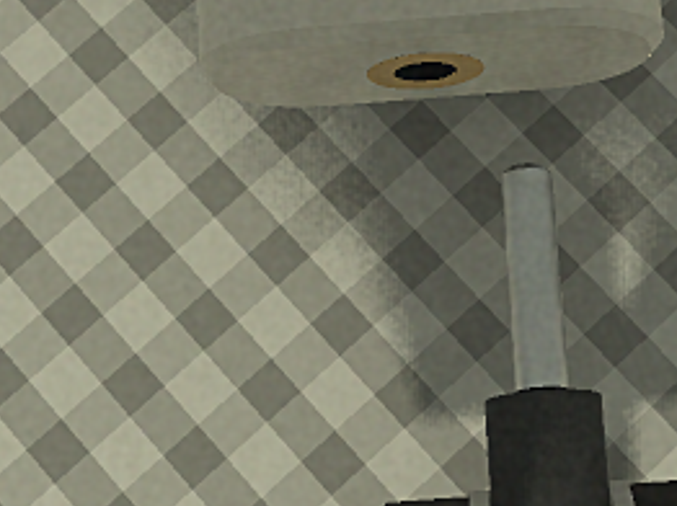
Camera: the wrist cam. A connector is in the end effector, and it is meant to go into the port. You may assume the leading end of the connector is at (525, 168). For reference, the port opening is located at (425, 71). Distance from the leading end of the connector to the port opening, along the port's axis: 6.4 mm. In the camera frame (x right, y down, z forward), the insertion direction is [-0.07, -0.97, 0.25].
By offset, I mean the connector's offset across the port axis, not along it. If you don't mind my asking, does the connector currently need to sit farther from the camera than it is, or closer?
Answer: closer
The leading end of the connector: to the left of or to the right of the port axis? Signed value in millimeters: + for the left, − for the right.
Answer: -7
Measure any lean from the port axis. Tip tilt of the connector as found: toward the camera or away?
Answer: As found, the tip is tilted 2.2° away from the camera.
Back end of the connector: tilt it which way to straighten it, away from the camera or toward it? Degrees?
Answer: Away from the camera, 2.2°
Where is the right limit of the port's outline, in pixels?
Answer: (457, 68)
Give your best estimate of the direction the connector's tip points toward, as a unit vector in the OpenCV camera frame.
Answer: [-0.06, -0.96, 0.29]
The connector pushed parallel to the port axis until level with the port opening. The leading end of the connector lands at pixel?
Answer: (519, 90)
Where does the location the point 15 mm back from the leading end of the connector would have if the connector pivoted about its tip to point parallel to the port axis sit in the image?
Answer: (541, 360)
